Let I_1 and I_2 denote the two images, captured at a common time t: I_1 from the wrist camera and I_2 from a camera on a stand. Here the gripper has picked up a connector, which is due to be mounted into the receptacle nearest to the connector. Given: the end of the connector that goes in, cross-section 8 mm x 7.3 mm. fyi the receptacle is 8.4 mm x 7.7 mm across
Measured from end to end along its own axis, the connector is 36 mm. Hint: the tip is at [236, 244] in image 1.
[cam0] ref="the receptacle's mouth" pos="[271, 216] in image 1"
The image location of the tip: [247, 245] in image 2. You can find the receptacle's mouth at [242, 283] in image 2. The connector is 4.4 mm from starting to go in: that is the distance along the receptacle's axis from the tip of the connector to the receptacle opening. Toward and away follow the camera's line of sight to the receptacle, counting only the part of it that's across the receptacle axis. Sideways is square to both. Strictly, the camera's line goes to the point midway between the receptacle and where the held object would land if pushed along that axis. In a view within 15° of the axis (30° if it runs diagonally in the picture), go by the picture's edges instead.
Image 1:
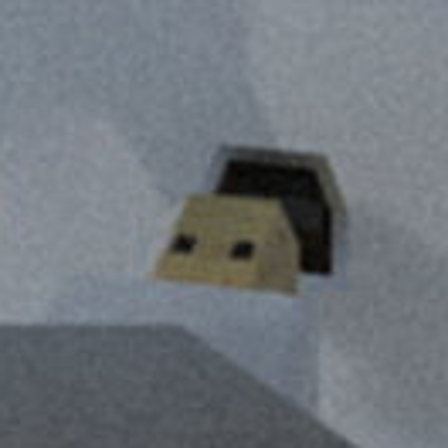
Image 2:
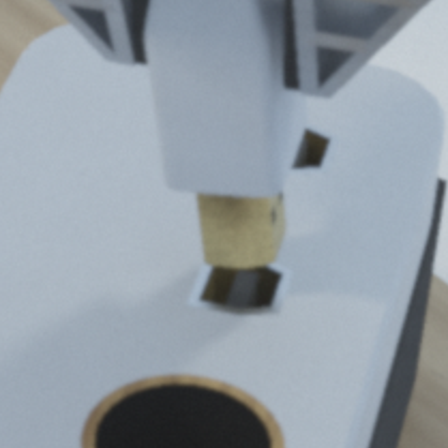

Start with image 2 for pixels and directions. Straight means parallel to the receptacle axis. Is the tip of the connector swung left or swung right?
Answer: It's swung right.
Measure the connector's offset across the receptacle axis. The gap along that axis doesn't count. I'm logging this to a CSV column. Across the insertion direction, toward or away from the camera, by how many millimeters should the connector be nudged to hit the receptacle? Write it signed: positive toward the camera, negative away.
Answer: 1.2
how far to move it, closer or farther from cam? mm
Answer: closer, 1.2 mm
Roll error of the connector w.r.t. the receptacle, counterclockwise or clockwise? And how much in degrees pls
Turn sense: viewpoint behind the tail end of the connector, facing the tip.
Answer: 0°
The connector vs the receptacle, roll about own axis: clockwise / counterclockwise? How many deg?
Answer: 0°
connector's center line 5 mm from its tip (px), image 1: [218, 292]
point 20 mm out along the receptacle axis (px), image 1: [180, 380]
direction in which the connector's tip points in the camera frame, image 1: [0.22, -0.38, 0.90]
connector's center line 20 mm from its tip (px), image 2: [230, 89]
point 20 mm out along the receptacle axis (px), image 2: [255, 131]
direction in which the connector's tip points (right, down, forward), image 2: [0.14, 0.74, 0.65]
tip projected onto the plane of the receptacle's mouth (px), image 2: [244, 277]
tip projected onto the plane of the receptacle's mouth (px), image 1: [253, 215]
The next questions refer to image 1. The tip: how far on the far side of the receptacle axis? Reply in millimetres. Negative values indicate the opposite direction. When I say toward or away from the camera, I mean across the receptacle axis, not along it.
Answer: 0.6
